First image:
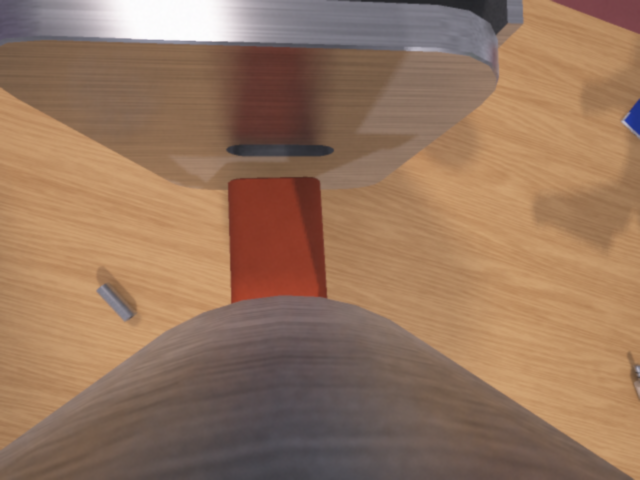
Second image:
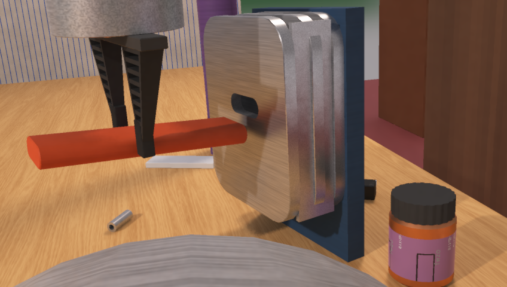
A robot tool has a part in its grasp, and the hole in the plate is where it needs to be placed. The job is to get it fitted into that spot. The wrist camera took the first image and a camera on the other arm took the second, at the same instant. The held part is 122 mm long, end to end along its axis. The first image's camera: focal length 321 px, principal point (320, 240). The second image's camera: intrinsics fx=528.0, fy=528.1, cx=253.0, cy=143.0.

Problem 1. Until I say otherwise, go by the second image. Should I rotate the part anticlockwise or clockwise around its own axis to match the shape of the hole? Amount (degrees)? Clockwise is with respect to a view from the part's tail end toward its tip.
2° anticlockwise

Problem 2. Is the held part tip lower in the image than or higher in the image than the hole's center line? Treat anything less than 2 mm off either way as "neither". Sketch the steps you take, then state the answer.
Tip at (233, 129), hole at (244, 105)
Gap along the axis ≈ 7.0 mm
Pushed straight in, it lands at (243, 127)
Its miss has a component of 21.6 px toward the bottom of the picture
Scale that way ≈ 1.56 px/mm
Offset = 21.6 / 1.56 = 13.8 mm
Final answer: Lower

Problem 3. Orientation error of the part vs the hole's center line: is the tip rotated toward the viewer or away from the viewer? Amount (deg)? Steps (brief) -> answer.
If it were straight, the part would be seen about 63° from end-on
It's seen about 60° from end-on
Its tail end leans 63 - 60 = 3° toward the viewer, so its tip points away from the viewer
Final answer: 3° away

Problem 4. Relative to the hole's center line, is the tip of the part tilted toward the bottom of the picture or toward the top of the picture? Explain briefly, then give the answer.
Tip at (233, 129)
50 mm back along its center line: (161, 137)
If it were straight, that would be at (160, 144)
The difference has a component of 6.7 px toward the top of the picture
At about 1.68 px/mm, that's 6.7 / 1.68 = 4.0 mm
Its tail end leans asin(4.0 / 50) = 5° that way, so its tip points toward the bottom of the picture
Final answer: Down

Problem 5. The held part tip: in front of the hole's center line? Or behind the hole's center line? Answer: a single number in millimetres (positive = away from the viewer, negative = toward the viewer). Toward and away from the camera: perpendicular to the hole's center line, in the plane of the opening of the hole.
+6.9
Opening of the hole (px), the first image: (281, 151)
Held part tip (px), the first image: (274, 181)
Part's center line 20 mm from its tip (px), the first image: (277, 234)
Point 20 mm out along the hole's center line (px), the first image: (282, 211)
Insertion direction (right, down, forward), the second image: [0.86, -0.19, 0.48]
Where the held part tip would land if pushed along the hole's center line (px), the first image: (274, 163)

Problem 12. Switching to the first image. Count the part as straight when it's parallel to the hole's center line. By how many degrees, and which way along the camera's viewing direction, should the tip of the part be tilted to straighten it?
5° toward the camera

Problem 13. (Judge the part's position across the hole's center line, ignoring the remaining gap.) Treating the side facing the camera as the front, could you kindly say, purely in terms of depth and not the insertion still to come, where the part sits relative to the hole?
Behind it

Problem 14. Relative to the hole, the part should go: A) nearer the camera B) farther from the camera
A
